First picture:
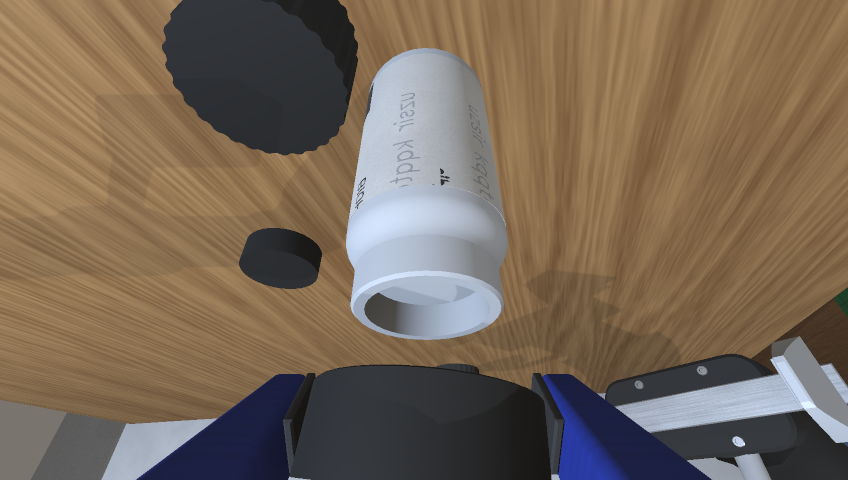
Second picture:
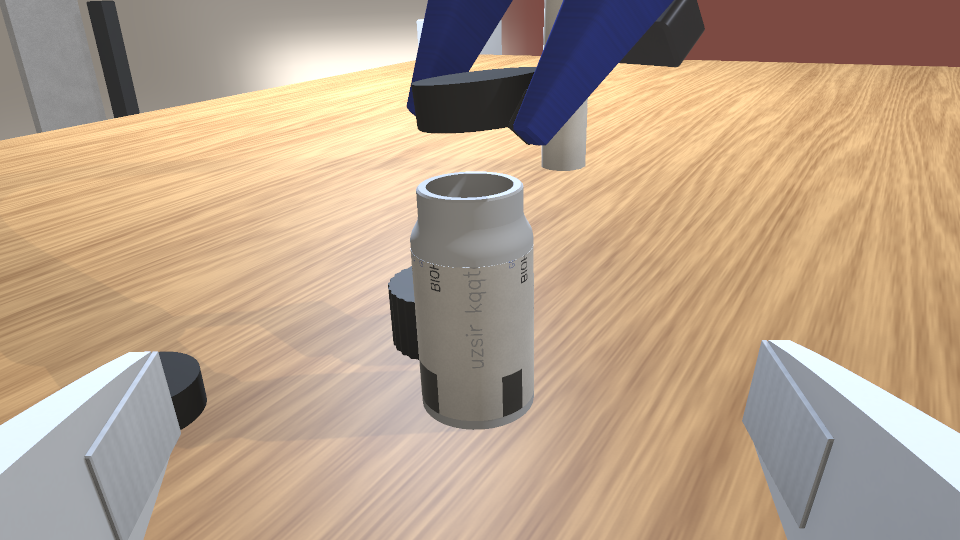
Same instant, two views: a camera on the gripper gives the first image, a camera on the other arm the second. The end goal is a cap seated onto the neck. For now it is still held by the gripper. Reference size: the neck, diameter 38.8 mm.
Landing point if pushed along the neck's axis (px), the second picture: (483, 180)
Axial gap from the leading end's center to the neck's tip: 22 mm
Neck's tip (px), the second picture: (469, 184)
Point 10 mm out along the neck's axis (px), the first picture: (427, 352)
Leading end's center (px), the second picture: (481, 121)
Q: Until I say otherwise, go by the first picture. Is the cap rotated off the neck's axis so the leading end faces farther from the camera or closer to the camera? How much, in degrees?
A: 1 degree closer
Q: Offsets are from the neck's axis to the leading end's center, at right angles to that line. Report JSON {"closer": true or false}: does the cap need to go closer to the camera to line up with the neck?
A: {"closer": false}
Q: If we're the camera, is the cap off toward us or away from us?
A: toward us
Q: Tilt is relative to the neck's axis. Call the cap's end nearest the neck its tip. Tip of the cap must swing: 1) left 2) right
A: 1
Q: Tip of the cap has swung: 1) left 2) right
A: 2
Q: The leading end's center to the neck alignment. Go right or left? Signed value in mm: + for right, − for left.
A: 0
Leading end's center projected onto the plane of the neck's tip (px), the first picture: (426, 300)
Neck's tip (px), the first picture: (427, 313)
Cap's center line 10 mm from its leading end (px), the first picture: (422, 454)
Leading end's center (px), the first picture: (427, 397)
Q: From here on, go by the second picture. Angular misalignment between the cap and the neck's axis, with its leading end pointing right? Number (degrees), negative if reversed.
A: +5
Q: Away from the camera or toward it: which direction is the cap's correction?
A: Toward the camera.
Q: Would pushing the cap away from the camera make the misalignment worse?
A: Yes
